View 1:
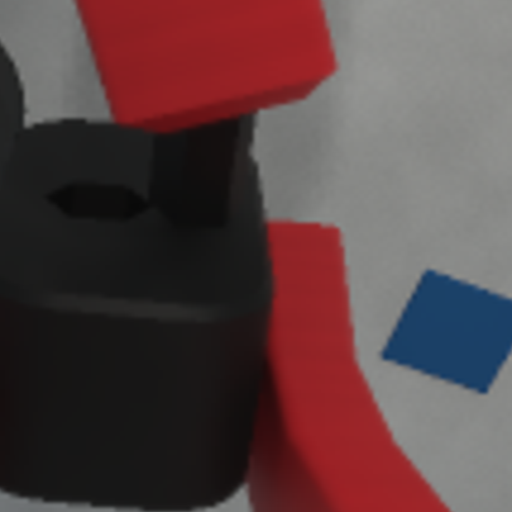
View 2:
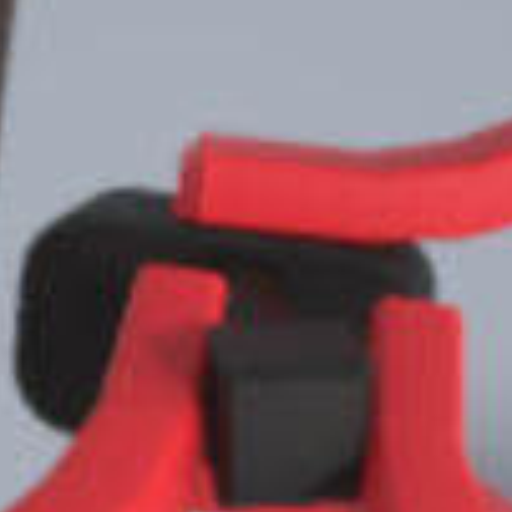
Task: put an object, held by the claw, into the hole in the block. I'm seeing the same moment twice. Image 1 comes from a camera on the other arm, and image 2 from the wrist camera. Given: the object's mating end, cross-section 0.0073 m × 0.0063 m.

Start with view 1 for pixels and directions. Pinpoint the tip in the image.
(195, 201)
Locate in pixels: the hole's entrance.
(98, 201)
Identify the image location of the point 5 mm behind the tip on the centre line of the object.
(202, 148)
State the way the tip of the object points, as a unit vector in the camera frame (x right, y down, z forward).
[-0.05, 0.77, 0.64]
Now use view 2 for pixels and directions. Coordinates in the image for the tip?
(240, 303)
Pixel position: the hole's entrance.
(224, 377)
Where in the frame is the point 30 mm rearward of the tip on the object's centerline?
(285, 414)
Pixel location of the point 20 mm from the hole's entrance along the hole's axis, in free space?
(178, 447)
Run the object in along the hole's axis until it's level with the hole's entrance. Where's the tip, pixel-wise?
(242, 300)
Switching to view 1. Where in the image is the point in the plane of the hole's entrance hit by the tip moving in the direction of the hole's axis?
(194, 213)
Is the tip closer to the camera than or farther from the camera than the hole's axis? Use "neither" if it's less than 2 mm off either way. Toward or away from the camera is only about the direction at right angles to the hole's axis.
neither
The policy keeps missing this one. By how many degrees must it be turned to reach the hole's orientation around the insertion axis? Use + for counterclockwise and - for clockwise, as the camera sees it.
-7°
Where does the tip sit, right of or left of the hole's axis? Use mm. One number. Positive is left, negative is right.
-7.3
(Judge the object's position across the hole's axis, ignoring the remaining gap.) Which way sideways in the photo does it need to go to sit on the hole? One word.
left
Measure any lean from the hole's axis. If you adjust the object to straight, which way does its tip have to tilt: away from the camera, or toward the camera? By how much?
Toward the camera, 16 degrees
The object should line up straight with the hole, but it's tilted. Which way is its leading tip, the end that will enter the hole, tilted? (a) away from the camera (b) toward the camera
a
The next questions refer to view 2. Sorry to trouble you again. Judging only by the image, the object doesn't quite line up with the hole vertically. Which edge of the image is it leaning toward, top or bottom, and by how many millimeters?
Top, 7.1 mm
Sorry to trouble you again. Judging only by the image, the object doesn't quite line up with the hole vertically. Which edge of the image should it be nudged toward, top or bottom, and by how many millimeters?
Bottom, 7.1 mm
